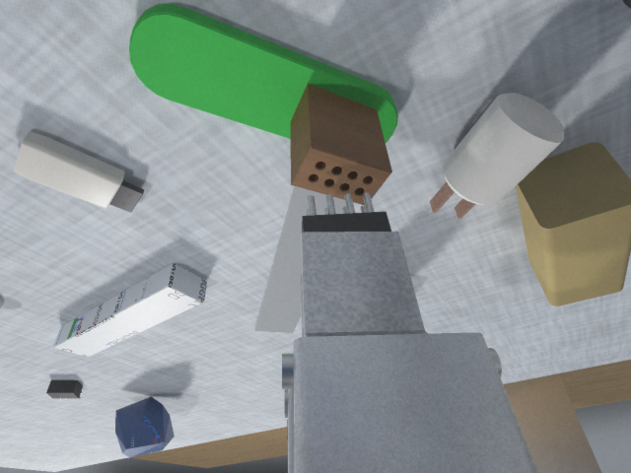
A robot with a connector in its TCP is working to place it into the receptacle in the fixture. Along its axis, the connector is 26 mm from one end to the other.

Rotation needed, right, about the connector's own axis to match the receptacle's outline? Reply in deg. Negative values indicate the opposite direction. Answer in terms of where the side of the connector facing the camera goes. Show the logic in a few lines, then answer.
Across its leading end, its midline runs from (307, 204) to (367, 201)
Matched to the receptacle, that would run from (309, 196) to (364, 208)
So it's rolled about 21° left
Answer: +21
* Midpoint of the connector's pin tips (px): (337, 202)
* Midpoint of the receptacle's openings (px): (341, 179)
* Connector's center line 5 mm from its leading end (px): (340, 216)
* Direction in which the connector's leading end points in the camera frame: [-0.10, -0.79, 0.60]
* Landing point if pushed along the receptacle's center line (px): (335, 178)
